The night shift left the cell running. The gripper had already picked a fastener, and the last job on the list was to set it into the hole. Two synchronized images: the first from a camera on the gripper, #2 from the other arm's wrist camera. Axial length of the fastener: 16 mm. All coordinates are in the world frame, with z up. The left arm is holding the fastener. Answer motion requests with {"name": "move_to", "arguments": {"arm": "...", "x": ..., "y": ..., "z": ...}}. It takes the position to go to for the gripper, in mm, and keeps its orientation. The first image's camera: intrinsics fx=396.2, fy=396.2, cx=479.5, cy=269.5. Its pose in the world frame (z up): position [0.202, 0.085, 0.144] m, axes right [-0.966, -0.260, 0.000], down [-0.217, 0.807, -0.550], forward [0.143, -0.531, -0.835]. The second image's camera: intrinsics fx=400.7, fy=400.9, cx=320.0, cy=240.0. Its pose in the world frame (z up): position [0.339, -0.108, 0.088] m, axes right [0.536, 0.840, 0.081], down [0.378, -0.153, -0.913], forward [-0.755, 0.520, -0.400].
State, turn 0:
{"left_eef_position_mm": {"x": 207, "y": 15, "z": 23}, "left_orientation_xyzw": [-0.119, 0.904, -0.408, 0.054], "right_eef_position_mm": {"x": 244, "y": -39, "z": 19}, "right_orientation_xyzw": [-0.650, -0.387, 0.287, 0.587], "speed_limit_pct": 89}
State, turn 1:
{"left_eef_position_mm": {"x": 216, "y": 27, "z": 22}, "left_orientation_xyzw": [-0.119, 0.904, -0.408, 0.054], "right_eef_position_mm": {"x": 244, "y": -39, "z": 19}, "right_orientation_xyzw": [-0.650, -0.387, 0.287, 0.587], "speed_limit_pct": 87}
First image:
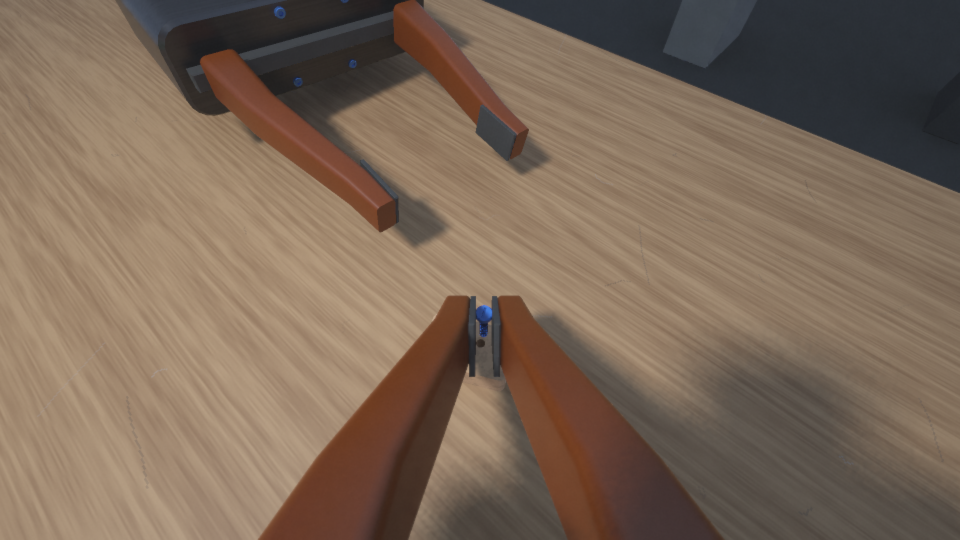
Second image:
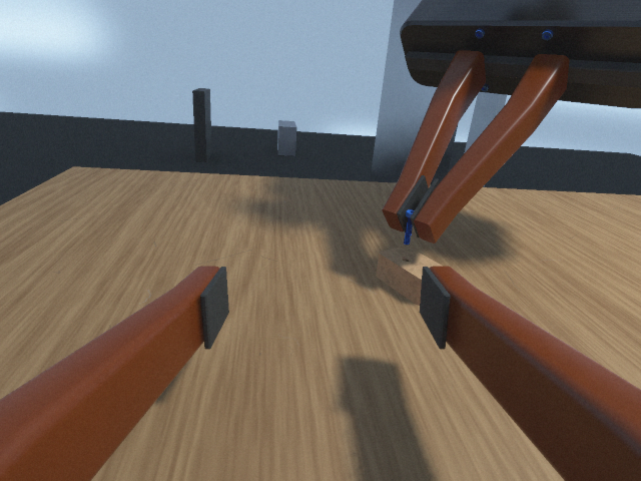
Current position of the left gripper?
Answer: {"x": 216, "y": 27, "z": 22}
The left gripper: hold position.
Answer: {"name": "move_to", "arguments": {"arm": "left", "x": 216, "y": 27, "z": 22}}
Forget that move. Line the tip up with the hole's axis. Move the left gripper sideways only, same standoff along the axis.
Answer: {"name": "move_to", "arguments": {"arm": "left", "x": 217, "y": 27, "z": 22}}
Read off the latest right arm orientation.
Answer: [-0.650, -0.387, 0.287, 0.587]
